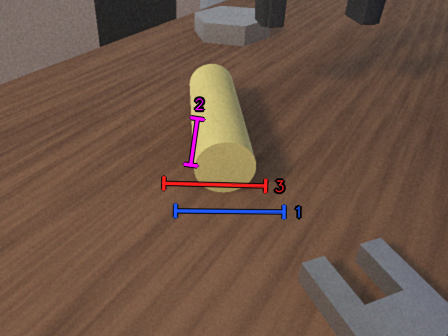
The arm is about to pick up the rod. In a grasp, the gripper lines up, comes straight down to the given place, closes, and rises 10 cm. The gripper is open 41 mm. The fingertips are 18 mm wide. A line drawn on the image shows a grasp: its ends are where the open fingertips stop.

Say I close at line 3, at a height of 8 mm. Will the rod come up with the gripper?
Yes
